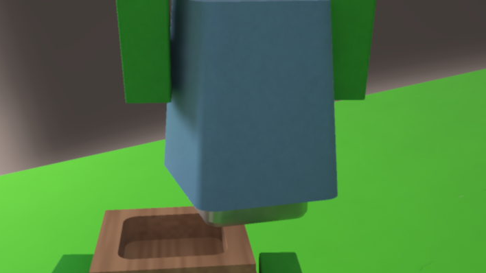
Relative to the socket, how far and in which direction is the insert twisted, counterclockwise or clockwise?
It's twisted 11.7° counterclockwise.
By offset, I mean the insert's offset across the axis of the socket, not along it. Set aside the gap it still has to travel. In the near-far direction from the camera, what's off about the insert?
It's too far from the camera.
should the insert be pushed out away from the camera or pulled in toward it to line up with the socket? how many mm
pulled in toward the camera, 0.8 mm
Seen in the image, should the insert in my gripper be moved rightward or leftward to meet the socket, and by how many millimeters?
Leftward, 15.2 mm
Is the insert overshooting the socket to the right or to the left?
right
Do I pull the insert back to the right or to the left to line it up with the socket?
left
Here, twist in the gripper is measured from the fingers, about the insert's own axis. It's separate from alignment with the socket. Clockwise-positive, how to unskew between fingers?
+12.7°
